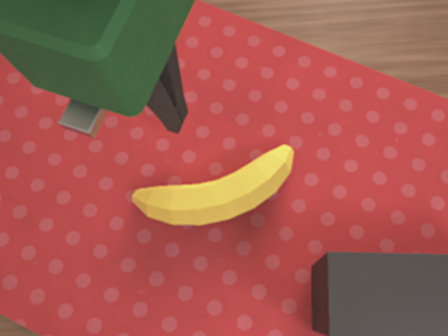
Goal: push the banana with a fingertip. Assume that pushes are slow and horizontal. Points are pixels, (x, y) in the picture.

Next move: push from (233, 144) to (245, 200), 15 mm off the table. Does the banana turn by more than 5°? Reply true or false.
true
